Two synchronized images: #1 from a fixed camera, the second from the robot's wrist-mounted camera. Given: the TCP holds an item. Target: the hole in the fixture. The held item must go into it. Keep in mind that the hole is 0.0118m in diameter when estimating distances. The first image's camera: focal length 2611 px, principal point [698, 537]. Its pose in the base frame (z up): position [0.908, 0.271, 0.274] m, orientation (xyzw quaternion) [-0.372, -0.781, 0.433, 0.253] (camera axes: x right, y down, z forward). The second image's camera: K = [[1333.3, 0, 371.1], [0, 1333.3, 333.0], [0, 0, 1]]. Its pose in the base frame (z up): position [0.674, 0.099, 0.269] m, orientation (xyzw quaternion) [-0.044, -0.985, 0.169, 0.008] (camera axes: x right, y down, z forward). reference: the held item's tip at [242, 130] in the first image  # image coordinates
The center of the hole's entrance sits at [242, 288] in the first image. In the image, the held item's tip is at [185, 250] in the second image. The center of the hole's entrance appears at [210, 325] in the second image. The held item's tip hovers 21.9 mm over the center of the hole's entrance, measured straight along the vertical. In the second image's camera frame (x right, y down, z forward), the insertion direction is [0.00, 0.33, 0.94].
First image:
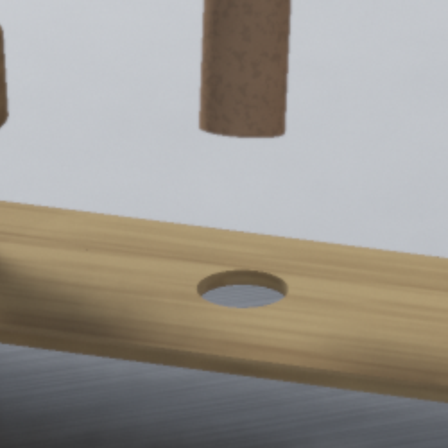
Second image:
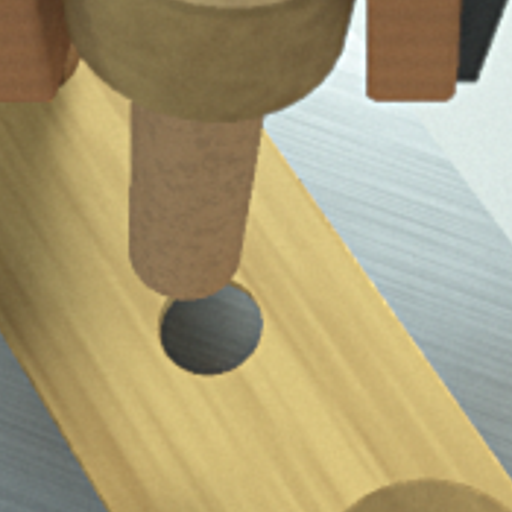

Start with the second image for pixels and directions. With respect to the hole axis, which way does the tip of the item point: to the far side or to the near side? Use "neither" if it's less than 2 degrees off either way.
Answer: Near side
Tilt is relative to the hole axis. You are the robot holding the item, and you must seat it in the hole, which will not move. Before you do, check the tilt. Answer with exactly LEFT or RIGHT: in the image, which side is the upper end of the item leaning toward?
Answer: RIGHT
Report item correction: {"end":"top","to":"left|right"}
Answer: {"end":"top","to":"left"}
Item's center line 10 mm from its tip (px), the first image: [245, 50]
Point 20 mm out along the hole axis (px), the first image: [240, 144]
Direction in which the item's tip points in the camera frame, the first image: [-0.09, 0.95, 0.30]
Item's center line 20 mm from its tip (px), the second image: [196, 131]
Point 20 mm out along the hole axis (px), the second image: [186, 255]
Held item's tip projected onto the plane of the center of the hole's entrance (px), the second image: [210, 327]
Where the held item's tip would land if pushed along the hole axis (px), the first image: [244, 288]
